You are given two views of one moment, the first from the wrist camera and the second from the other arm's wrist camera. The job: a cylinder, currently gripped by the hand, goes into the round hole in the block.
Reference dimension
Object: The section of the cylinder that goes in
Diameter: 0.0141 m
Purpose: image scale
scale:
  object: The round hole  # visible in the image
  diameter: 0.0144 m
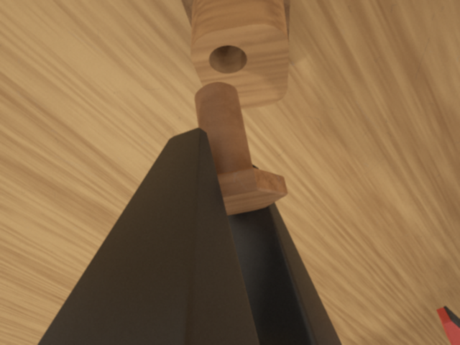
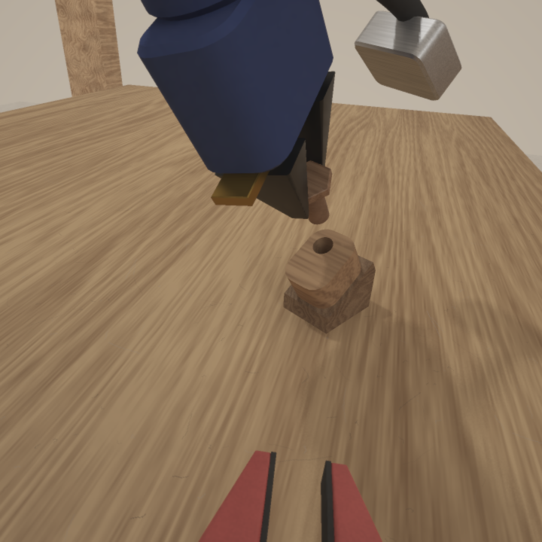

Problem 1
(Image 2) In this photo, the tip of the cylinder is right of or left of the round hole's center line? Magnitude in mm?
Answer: right, 4.7 mm
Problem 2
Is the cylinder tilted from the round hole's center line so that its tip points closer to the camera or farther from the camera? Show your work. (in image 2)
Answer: If it were straight, the cylinder would be seen about 45° from end-on
It's seen about 37° from end-on
Its back end leans 45 - 37 = 8° closer to the camera, so its tip points farther from the camera
Answer: farther
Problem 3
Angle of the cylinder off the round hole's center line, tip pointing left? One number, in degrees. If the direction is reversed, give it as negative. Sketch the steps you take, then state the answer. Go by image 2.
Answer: Tip at (318,216)
30 mm back along its center line: (309,187)
If it were straight, that would be at (306,183)
The difference has a component of 1.9 px right
At about 1.69 px/mm, that's 1.9 / 1.69 = 1.1 mm
Its back end leans asin(1.1 / 30) = 2° that way, so its tip points left
Answer: 2
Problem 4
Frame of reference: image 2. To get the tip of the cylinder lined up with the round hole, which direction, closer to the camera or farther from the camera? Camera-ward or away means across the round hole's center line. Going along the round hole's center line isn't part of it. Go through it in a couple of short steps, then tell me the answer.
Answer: Image 2: tip at (318,216), round hole at (322,245)
Image 1: tip at (215,93), round hole at (227,60)
Let g be the gap along the axis, d the offset away from image 2's camera, and s the offset to the right in image 2
s ≈ 4.7 mm
In image 2 it looks 18.5 mm out along the axis: 0.66 g + 0.75 d - 0.01 s = 18.5
In image 1 it looks 9.9 mm out along the axis: 0.73 g - 0.29 d - 0.61 s = 9.9
Solving: g = 20.2 mm, d = 6.9 mm
Answer: closer
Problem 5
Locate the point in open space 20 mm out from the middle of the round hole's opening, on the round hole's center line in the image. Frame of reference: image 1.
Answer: (229,105)
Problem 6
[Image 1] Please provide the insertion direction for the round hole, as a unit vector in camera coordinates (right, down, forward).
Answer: [-0.02, -0.94, 0.35]
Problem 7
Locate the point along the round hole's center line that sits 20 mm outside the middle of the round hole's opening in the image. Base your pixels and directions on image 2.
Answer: (315,226)
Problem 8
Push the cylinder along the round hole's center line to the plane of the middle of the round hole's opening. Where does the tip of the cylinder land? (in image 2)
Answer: (326,235)
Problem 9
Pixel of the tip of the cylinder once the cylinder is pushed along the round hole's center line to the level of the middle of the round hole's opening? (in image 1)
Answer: (215,45)
